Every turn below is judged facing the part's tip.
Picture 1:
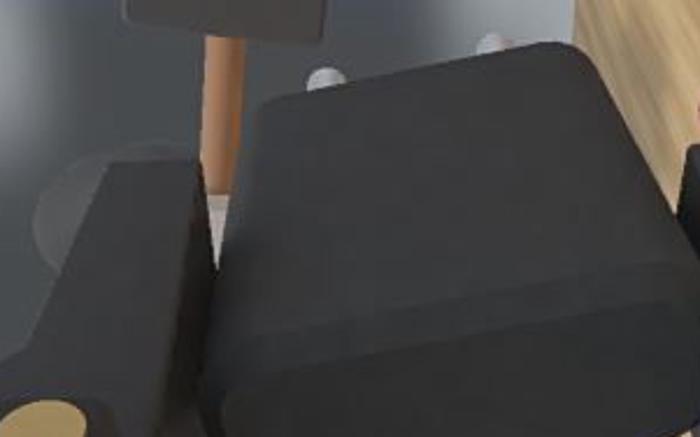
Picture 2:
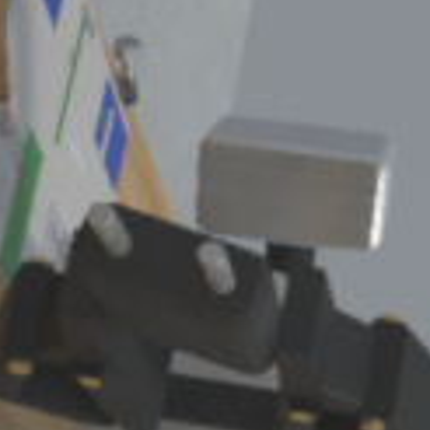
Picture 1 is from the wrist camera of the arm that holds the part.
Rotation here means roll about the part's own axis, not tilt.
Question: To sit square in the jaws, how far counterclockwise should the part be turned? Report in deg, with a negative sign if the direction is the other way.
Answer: 10
